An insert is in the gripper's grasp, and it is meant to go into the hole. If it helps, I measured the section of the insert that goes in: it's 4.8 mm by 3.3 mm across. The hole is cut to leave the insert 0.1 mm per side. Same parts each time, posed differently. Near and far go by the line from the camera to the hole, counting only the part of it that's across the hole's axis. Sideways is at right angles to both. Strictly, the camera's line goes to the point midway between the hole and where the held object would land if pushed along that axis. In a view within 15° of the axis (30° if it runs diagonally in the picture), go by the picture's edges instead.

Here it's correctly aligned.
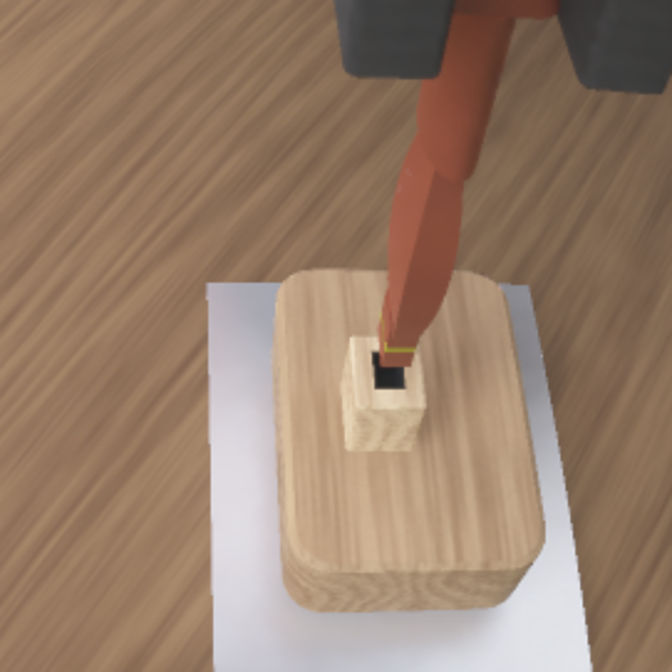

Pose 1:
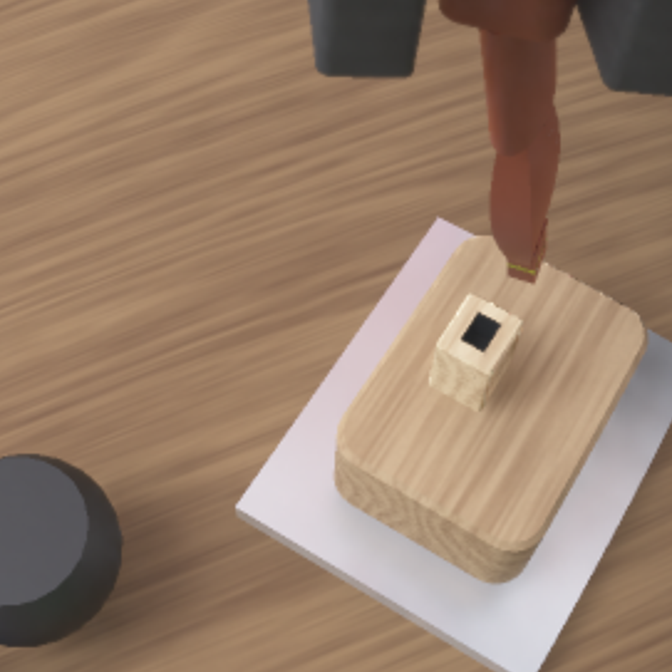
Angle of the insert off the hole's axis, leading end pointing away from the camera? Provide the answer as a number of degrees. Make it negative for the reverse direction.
+12
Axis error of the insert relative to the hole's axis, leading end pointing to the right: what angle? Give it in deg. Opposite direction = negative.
+7
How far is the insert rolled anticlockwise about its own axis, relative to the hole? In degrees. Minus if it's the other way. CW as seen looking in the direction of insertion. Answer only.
+9
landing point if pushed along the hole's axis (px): (505, 333)

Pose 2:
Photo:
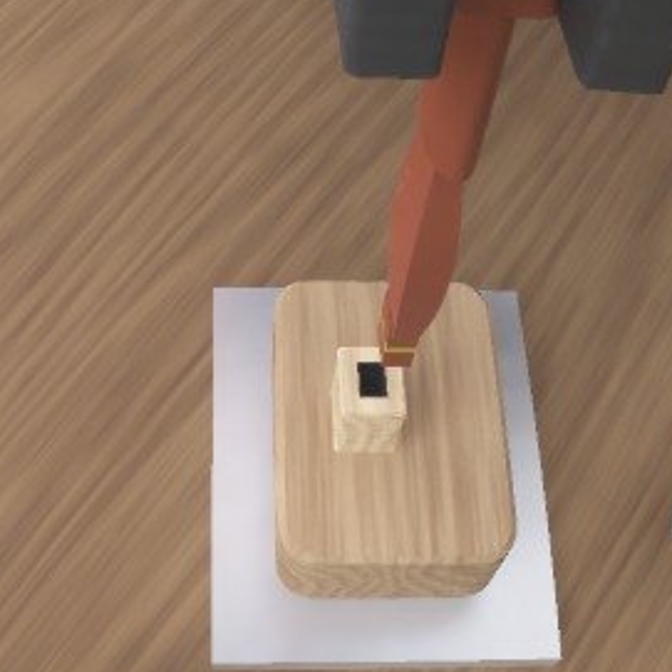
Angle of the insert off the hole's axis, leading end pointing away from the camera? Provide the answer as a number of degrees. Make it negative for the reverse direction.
-2
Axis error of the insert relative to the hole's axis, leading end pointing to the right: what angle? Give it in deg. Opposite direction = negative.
0
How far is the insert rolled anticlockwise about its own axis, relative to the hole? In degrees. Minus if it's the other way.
+1
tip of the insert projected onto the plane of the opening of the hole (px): (378, 411)

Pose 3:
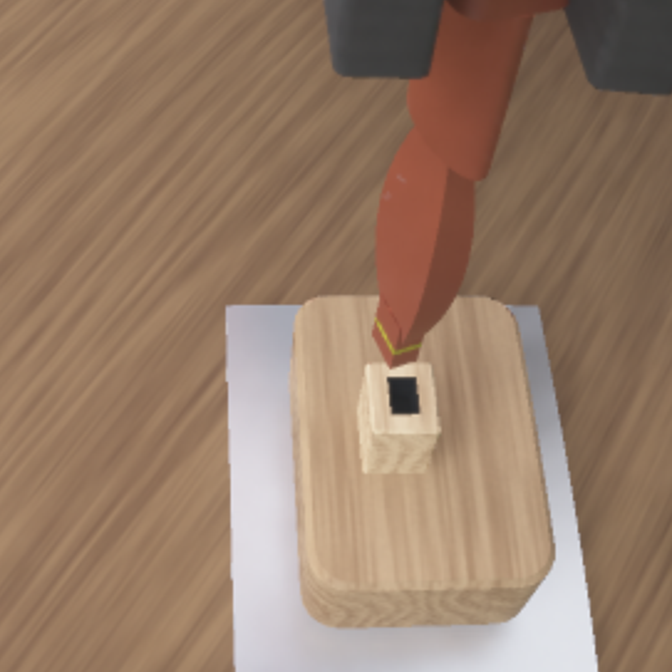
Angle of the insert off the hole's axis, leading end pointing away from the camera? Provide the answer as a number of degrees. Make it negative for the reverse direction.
0
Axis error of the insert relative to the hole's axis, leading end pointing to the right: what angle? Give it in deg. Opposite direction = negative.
0
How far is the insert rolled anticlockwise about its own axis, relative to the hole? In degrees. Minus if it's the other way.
+19
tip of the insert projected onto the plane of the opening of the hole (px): (383, 393)

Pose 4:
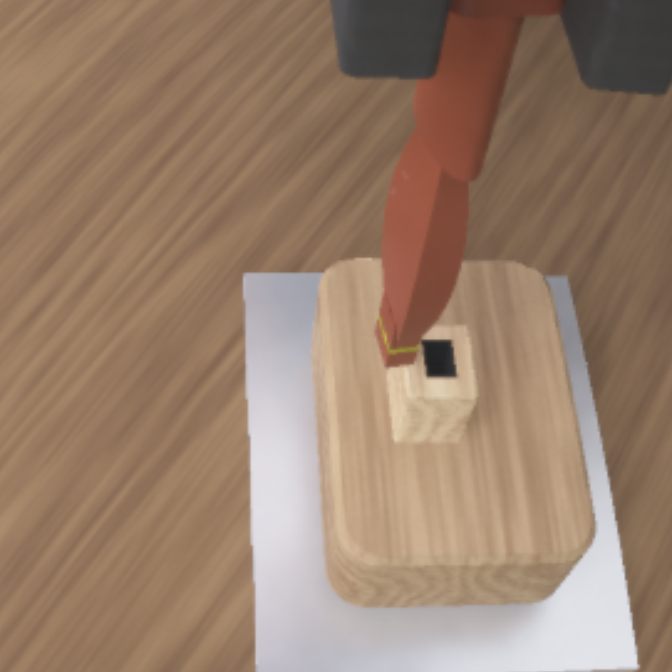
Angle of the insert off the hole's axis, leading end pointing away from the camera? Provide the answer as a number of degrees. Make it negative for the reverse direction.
0
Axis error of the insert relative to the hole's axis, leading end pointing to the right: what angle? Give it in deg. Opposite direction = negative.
0
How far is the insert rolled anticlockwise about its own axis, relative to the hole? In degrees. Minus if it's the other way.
+9
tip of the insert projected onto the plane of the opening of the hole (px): (392, 354)

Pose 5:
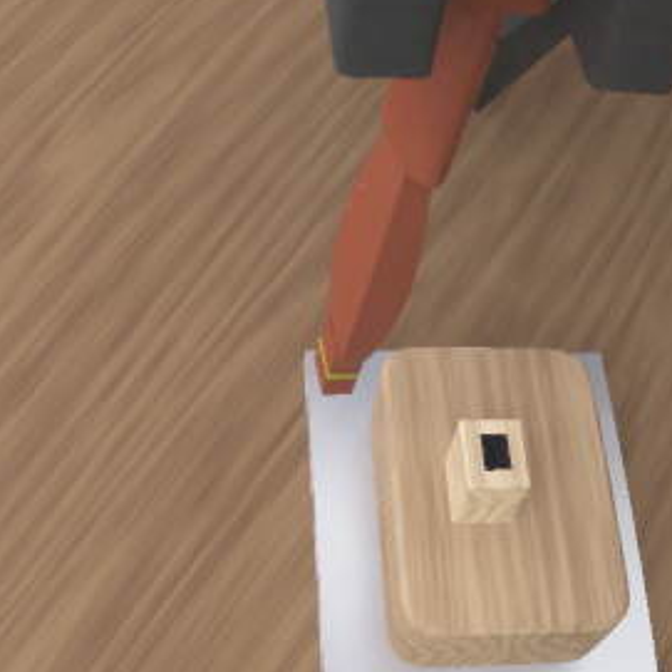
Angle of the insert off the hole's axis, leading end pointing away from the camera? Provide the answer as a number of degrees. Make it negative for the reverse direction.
-7
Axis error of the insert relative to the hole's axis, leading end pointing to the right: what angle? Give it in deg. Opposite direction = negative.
-5
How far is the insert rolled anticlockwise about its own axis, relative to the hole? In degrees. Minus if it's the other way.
+6
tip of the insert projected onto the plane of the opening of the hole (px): (318, 455)

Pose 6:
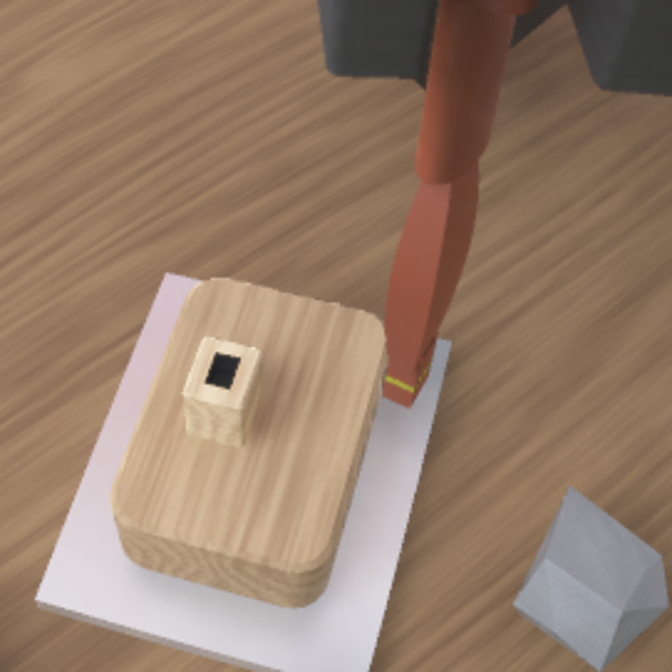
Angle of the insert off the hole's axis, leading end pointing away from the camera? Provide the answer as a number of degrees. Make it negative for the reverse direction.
-6
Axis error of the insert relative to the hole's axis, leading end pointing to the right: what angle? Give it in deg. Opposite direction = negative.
0
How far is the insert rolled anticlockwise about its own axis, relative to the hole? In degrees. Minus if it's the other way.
-13
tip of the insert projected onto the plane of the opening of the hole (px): (384, 473)
